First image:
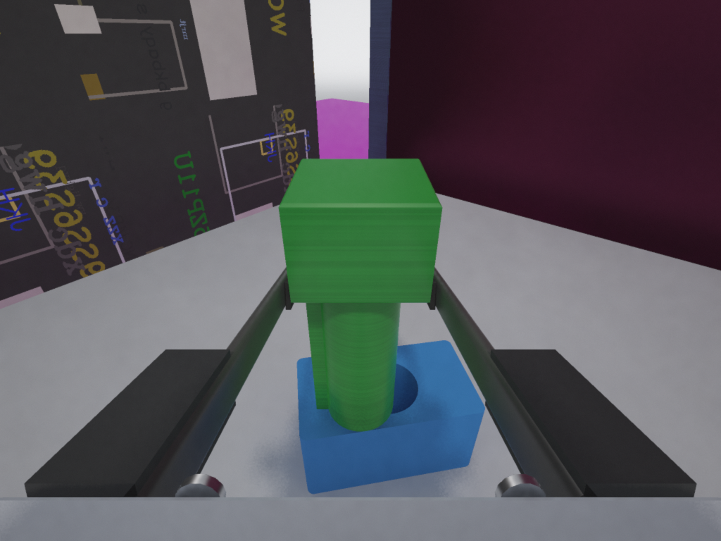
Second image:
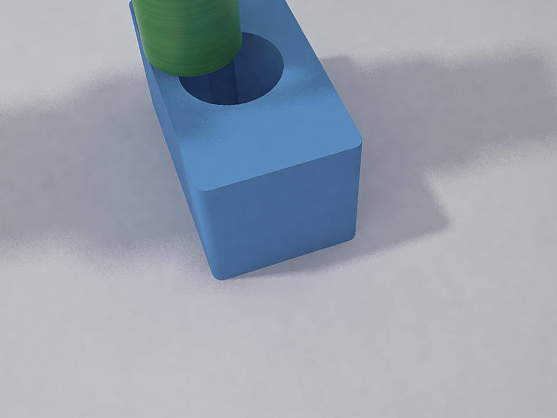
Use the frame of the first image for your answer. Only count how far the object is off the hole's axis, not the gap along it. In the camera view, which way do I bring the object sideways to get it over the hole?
To the right
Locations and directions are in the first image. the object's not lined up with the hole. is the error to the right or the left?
to the left
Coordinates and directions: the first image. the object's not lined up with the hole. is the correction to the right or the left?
to the right
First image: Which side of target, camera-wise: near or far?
Near.
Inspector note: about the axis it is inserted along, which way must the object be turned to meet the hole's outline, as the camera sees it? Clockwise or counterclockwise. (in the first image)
counterclockwise
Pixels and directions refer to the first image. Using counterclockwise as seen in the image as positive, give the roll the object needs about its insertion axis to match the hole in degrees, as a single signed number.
10
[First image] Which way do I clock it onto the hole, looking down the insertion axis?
Counterclockwise
